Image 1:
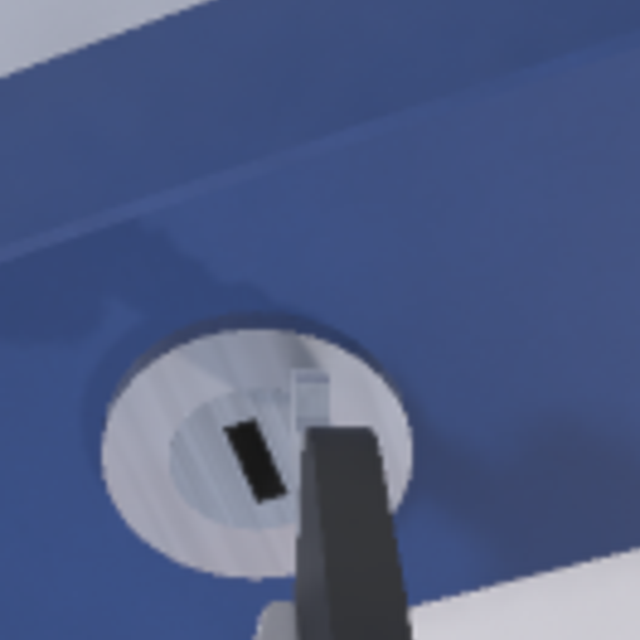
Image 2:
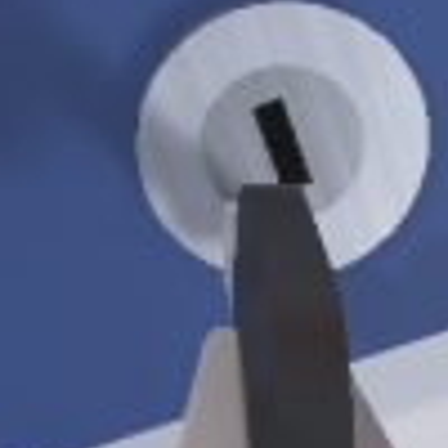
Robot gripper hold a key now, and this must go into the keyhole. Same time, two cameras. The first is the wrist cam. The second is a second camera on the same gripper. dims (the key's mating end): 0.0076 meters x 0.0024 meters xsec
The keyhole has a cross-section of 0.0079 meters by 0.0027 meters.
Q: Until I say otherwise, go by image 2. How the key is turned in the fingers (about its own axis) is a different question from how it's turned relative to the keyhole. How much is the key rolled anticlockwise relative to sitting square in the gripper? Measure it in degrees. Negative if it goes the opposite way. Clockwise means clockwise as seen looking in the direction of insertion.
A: 0

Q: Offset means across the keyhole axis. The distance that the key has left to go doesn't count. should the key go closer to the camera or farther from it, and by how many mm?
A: closer to the camera, 6 mm

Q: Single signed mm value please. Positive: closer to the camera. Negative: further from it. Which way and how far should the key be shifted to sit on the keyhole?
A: 6

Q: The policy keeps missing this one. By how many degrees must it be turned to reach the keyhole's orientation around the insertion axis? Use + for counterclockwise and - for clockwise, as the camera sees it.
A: 21°

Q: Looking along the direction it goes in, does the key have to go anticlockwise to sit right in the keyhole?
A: Yes

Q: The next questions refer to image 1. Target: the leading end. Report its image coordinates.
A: [306, 382]

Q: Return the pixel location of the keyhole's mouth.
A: [256, 461]

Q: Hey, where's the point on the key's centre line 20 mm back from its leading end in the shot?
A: [325, 566]

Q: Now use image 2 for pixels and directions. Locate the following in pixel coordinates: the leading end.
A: [237, 231]

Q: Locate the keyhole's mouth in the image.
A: [282, 145]

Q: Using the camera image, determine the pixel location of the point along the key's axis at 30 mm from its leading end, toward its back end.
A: [274, 427]

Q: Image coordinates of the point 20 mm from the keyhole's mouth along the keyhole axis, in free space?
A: [316, 240]

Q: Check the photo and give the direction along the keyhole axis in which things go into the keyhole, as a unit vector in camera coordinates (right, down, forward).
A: [0.01, -0.23, 0.97]

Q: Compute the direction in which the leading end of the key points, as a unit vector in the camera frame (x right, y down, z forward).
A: [0.01, -0.23, 0.97]

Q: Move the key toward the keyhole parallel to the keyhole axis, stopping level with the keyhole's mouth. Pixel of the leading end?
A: [237, 230]

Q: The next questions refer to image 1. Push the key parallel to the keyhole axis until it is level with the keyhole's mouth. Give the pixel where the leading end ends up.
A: [306, 381]
